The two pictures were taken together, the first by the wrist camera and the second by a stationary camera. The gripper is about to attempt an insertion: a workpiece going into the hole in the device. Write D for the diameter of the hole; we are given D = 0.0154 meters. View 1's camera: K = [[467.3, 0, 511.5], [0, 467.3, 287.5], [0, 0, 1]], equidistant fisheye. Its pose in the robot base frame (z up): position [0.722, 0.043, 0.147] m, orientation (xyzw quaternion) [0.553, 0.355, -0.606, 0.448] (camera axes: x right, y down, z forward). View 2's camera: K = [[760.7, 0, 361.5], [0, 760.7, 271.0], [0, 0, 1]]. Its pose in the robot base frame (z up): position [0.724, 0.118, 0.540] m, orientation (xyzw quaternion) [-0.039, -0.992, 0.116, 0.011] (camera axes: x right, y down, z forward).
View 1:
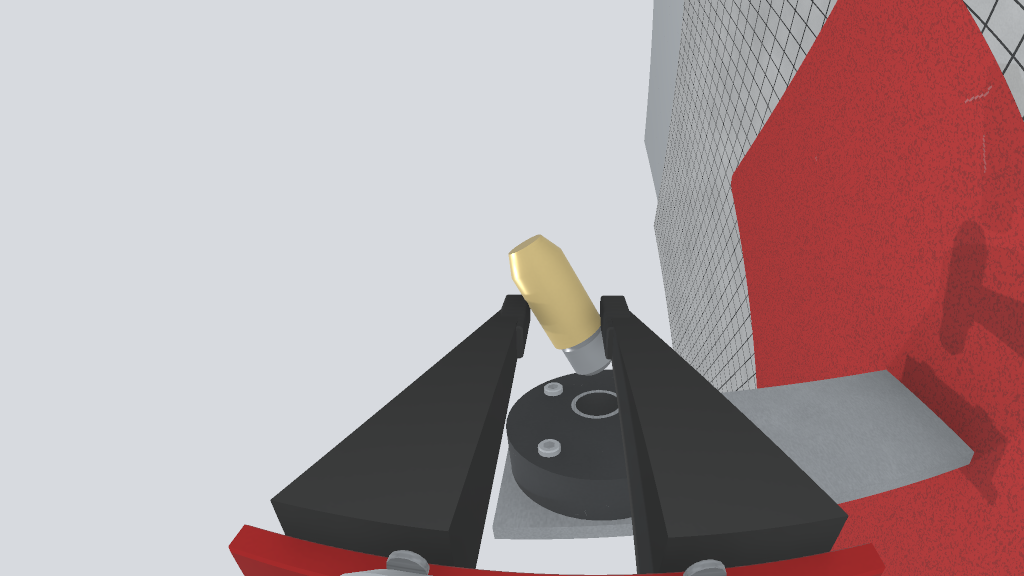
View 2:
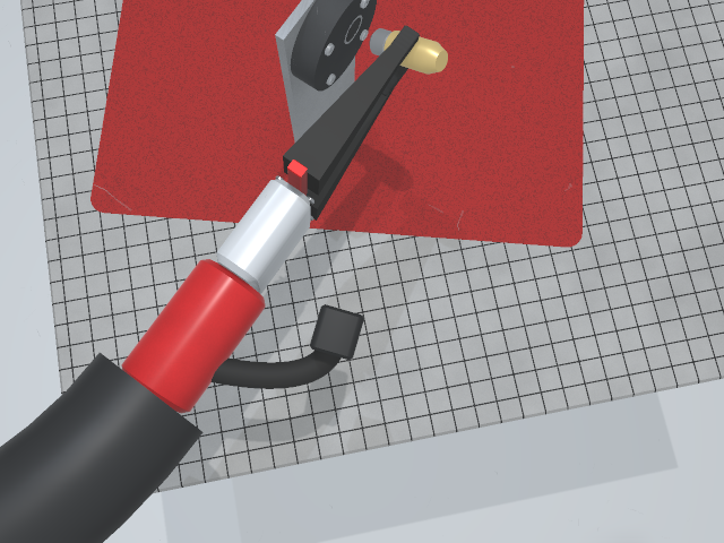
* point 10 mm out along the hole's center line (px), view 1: (597, 378)
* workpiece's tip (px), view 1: (597, 365)
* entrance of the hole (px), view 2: (353, 29)
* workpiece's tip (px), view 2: (375, 40)
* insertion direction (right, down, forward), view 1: [0.10, 0.95, 0.30]
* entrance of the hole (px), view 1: (597, 403)
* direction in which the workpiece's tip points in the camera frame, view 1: [0.52, 0.83, 0.22]
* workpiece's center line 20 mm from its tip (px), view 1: (568, 317)
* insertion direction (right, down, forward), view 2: [-0.83, -0.54, 0.12]
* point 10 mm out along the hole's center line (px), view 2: (367, 38)
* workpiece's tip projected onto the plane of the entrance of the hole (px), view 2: (354, 28)
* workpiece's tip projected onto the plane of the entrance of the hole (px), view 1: (598, 401)
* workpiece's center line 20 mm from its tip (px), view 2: (402, 48)
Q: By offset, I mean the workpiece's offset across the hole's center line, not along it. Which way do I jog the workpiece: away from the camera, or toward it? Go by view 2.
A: toward
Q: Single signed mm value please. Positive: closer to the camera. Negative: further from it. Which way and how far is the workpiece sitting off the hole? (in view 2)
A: -1
